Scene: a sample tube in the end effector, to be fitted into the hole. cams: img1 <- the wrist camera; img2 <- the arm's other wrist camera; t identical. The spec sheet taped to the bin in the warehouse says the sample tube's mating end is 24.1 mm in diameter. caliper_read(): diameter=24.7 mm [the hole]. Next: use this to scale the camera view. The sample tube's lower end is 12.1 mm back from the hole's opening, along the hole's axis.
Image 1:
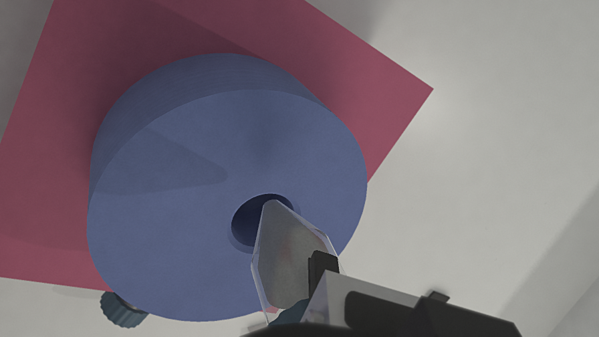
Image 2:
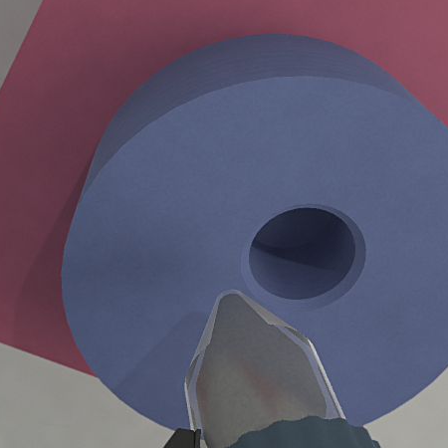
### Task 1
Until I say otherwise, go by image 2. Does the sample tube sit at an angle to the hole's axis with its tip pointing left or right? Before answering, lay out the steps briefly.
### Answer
Tip at (230, 301)
30 mm back along its center line: (264, 414)
If it were straight, that would be at (242, 411)
The difference has a component of 20.4 px right
At about 6.13 px/mm, that's 20.4 / 6.13 = 3.3 mm
Its tail end leans asin(3.3 / 30) = 6° that way, so its tip points left
Final answer: left
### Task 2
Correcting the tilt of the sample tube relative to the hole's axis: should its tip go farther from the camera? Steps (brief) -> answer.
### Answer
Tip at (230, 301)
30 mm back along its center line: (264, 414)
If it were straight, that would be at (242, 411)
The difference has a component of 8.7 px farther from the camera
At about 4.44 px/mm, that's 8.7 / 4.44 = 2.0 mm
Its tail end leans asin(2.0 / 30) = 4° that way, so its tip points closer to the camera
Final answer: yes
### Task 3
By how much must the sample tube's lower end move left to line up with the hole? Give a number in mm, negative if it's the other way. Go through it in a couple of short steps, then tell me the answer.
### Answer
Tip at (230, 301), hole at (304, 260)
Gap along the axis ≈ 12.1 mm
Pushed straight in, it lands at (226, 268)
Its miss has a component of 77.3 px left
Scale that way ≈ 4.47 px/mm
Offset = 77.3 / 4.47 = 17.3 mm
Final answer: -17.3
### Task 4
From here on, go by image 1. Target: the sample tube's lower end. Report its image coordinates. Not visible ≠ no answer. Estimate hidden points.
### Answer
(271, 206)
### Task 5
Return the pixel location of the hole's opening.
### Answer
(265, 224)
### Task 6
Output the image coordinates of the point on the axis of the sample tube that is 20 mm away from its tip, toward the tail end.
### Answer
(290, 253)
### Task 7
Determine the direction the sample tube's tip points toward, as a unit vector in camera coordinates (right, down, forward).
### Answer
[-0.32, -0.61, 0.72]
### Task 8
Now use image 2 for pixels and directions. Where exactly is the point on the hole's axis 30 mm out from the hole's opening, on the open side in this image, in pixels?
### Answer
(331, 348)
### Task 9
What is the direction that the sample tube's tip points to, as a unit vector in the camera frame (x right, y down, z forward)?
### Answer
[-0.25, -0.48, 0.84]
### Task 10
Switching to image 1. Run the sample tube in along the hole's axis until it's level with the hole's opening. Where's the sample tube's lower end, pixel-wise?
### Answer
(260, 186)
